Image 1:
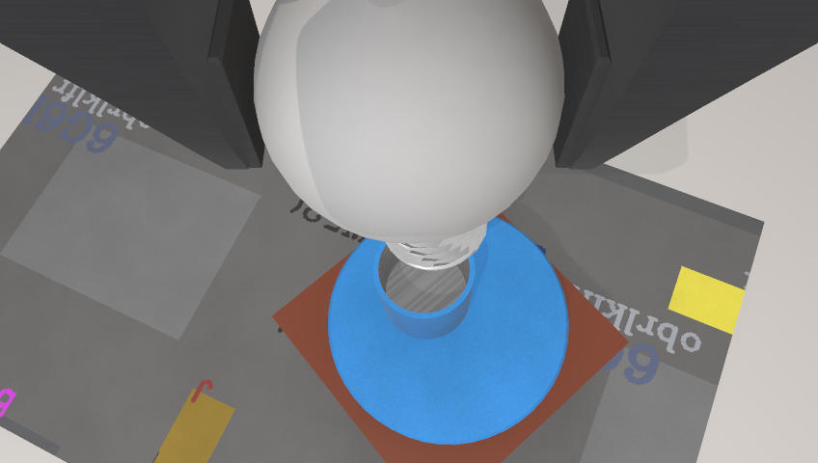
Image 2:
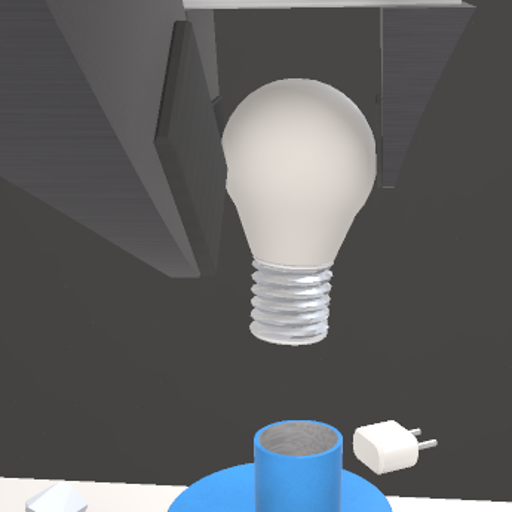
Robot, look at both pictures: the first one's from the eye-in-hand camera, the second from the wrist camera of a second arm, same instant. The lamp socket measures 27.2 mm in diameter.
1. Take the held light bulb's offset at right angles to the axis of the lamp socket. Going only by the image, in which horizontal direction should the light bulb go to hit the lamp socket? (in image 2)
Rightward
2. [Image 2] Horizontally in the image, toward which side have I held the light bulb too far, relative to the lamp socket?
The left.
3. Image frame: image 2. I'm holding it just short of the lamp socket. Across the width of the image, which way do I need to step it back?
To the right.
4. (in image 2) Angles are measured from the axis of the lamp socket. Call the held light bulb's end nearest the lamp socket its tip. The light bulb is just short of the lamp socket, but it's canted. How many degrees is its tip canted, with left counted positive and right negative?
+3°
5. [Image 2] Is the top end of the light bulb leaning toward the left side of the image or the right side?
Right side
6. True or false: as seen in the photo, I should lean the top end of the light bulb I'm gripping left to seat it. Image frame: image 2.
True
